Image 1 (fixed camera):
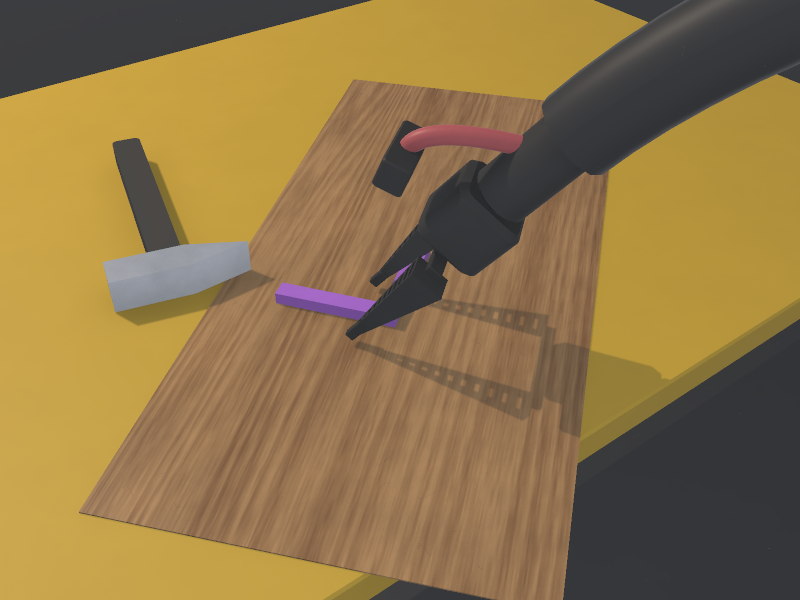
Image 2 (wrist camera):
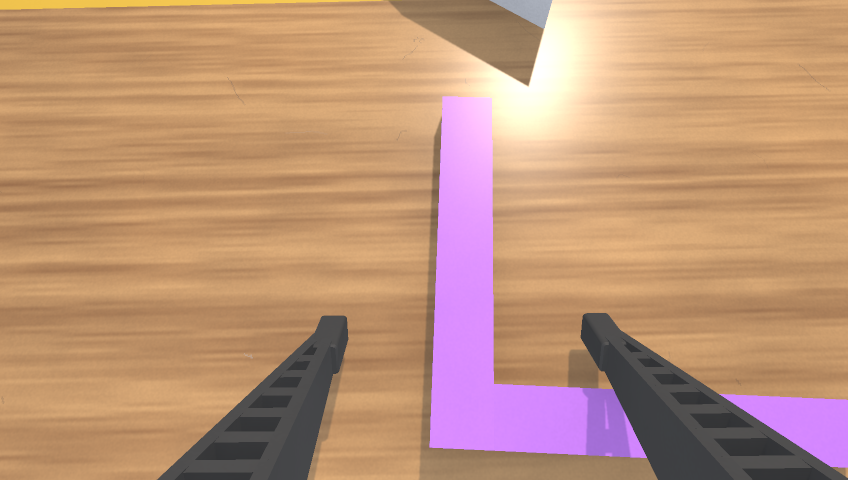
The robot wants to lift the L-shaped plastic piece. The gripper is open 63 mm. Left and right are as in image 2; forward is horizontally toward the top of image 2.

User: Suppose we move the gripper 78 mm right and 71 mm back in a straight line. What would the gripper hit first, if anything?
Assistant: The L-shaped plastic piece
